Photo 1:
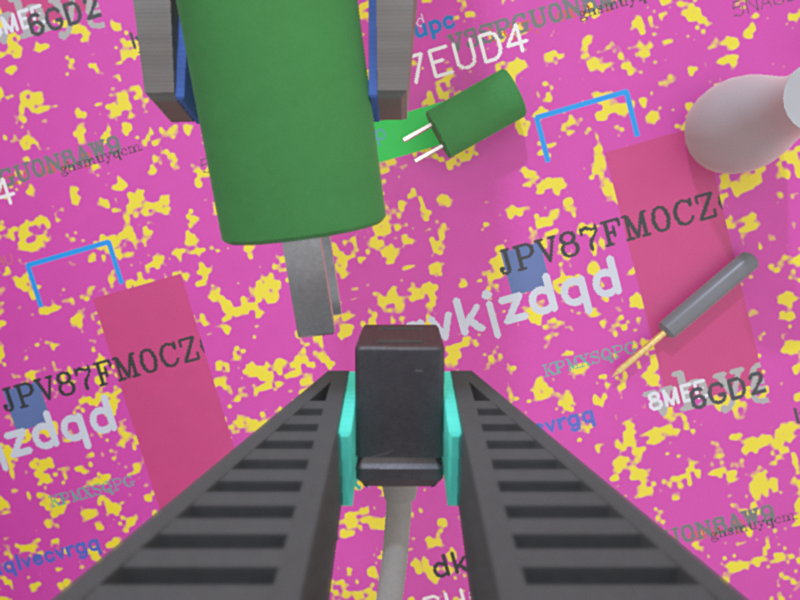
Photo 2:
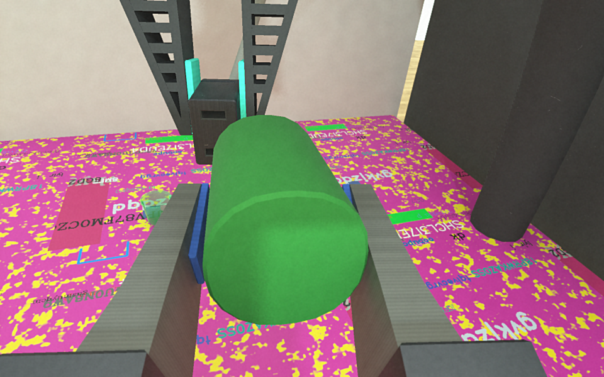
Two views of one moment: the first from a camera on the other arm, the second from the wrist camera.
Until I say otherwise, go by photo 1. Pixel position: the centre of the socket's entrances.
(400, 334)
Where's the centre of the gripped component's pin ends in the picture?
(321, 325)
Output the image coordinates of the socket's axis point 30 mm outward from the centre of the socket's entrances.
(400, 160)
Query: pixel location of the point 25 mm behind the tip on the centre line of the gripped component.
(299, 185)
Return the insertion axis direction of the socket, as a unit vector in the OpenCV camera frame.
[0.00, 0.99, 0.13]
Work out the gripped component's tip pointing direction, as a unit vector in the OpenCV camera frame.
[0.13, 0.96, 0.23]
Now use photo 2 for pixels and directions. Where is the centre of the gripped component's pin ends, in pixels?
(259, 143)
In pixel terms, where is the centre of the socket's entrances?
(215, 134)
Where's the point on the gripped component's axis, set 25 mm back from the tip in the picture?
(267, 174)
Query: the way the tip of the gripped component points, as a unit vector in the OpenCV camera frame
[-0.18, -0.45, 0.88]
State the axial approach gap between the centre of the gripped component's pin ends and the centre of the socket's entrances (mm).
1.2
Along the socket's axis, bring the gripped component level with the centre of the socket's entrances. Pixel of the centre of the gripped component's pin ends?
(260, 141)
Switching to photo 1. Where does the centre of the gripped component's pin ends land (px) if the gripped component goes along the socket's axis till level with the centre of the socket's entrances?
(321, 332)
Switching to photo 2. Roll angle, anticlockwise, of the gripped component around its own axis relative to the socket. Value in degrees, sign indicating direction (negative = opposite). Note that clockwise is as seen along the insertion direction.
0
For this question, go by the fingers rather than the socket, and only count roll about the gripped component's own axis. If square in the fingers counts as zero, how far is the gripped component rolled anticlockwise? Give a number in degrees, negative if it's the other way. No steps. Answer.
0
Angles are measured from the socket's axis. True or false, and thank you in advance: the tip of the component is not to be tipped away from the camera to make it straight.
True
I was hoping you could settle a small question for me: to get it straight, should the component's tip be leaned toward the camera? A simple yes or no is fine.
Yes
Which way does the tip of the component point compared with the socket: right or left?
Left
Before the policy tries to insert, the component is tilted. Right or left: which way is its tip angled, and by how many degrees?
Left, 5 degrees
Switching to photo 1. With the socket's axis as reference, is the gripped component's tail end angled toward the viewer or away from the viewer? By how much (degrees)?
6 degrees toward
